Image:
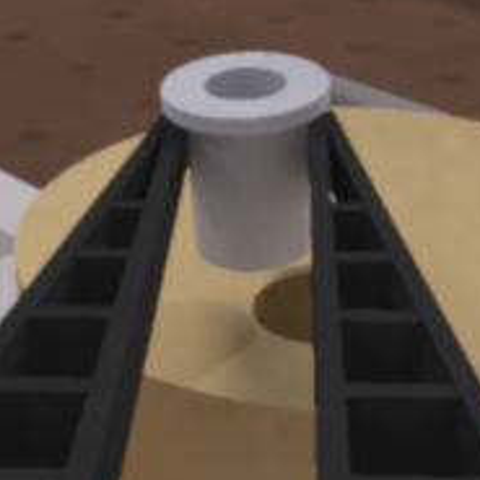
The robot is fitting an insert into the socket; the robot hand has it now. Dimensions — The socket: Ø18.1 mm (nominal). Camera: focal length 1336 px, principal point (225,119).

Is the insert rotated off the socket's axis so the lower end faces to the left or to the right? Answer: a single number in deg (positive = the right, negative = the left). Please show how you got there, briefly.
Lower end at (253,241)
20 mm back along its center line: (245,85)
If it were straight, that would be at (252,81)
The difference has a component of 7.5 px to the left
At about 8.9 px/mm, that's 7.5 / 8.9 = 0.8 mm
Its tail end leans asin(0.8 / 20) = 2° that way, so its lower end points to the right
So: +2
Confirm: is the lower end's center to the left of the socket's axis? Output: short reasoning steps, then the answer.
Lower end at (253,241), socket at (328,302)
Gap along the axis ≈ 6.8 mm
Pushed straight in, it lands at (253,291)
Its miss has a component of 74.3 px to the left
Scale that way ≈ 8.41 px/mm
Offset = 74.3 / 8.41 = 8.8 mm
So: yes
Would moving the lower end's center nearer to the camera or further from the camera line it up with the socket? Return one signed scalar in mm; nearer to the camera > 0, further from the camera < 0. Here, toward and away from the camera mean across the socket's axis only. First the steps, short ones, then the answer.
Lower end at (253,241), socket at (328,302)
Gap along the axis ≈ 6.8 mm
Pushed straight in, it lands at (253,291)
Its miss has a component of 9.5 px further from the camera
Scale that way ≈ 4.12 px/mm
Offset = 9.5 / 4.12 = 2.3 mm
So: +2.3
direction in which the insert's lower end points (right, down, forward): [0.06, 0.91, 0.41]
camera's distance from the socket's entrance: 16.0 cm
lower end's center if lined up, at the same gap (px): (329,251)
